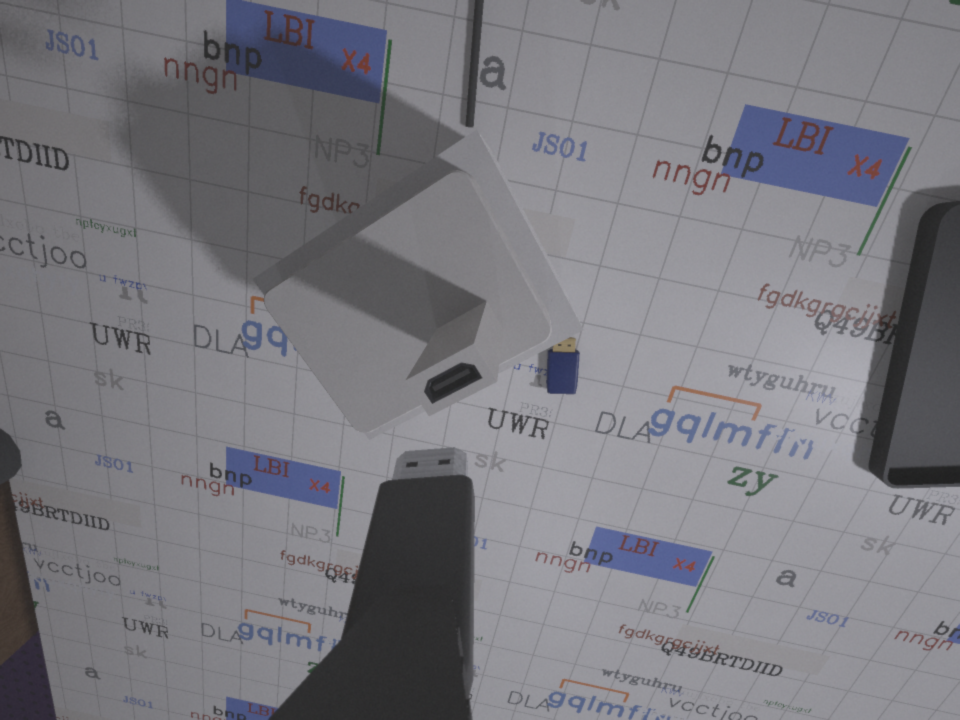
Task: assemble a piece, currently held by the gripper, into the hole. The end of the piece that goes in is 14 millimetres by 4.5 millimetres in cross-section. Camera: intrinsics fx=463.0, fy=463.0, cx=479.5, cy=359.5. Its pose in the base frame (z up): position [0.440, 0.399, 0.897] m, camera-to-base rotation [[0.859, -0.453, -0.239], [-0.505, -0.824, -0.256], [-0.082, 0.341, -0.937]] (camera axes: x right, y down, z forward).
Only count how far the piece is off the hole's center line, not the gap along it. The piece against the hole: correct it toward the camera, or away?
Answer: toward the camera
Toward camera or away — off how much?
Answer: 1.7 mm away from the camera.
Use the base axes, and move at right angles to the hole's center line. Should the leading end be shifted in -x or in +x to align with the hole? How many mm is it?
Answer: +x, 0.2 mm
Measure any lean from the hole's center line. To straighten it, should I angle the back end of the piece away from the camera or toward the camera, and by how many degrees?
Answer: Toward the camera, 8.2 degrees
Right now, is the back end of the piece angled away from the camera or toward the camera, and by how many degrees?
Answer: Away from the camera, 8.2 degrees
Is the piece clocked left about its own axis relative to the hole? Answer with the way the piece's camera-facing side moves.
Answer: no
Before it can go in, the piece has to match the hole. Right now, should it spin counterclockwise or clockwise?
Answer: counterclockwise
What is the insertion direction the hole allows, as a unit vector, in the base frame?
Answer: [0.00, 0.00, -1.00]
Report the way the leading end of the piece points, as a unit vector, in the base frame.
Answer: [0.02, 0.20, -0.98]
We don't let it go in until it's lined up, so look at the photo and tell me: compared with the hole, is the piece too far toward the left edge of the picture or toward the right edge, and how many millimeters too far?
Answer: Toward the right edge, 1.6 mm
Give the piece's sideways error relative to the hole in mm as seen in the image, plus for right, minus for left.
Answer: +1.6 mm
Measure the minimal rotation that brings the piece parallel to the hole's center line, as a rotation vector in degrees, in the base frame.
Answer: [-11, 1, 0]
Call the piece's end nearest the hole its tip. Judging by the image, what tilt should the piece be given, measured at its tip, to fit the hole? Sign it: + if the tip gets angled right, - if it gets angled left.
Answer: 7.8°
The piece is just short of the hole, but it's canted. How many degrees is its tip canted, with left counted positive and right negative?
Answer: +7.8°
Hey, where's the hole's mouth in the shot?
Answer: (450, 381)
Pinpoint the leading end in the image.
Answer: (431, 456)
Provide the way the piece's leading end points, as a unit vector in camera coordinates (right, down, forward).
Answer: [0.00, -0.50, 0.86]
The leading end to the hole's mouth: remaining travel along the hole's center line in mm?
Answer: 34.0 mm
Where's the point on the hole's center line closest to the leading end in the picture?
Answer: (426, 447)
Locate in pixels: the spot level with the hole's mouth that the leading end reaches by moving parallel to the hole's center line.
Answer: (454, 388)
